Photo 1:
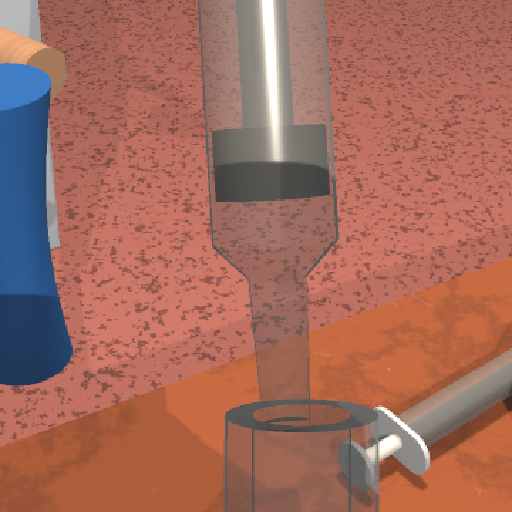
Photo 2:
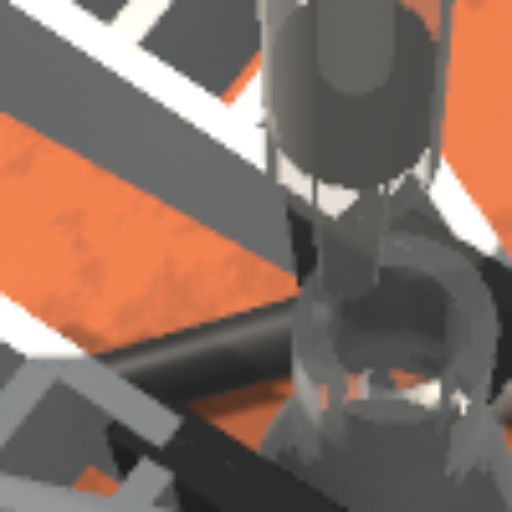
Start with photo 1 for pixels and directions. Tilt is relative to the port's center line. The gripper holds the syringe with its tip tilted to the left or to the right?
The tip is tilted to the right.

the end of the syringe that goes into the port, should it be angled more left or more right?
left

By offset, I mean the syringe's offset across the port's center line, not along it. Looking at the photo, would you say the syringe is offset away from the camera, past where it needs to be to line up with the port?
No

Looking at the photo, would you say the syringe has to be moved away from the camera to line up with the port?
Yes

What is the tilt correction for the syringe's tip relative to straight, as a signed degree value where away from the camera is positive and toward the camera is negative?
-2°

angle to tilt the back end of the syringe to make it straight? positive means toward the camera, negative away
-2°

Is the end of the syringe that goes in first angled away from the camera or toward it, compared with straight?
away

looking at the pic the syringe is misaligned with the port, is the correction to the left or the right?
to the right

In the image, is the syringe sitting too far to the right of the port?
No
